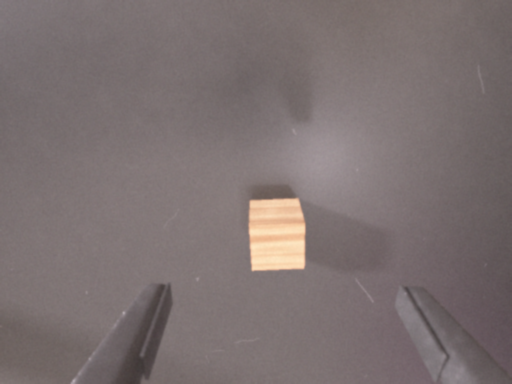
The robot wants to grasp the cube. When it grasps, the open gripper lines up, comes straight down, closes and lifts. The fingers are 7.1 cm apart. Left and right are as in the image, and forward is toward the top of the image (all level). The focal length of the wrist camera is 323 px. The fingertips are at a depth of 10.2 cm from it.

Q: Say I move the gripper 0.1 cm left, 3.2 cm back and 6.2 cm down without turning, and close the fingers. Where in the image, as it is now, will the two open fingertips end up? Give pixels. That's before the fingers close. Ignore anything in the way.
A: [204, 257] and [337, 258]

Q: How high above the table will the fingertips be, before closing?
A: 3.9 cm

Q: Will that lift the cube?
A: No.

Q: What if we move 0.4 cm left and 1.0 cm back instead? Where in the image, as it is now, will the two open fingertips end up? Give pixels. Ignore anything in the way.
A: [163, 315] and [379, 317]

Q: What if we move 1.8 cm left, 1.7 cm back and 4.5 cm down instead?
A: [159, 253] and [312, 255]

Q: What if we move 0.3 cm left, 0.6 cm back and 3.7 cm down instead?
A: [186, 241] and [352, 243]
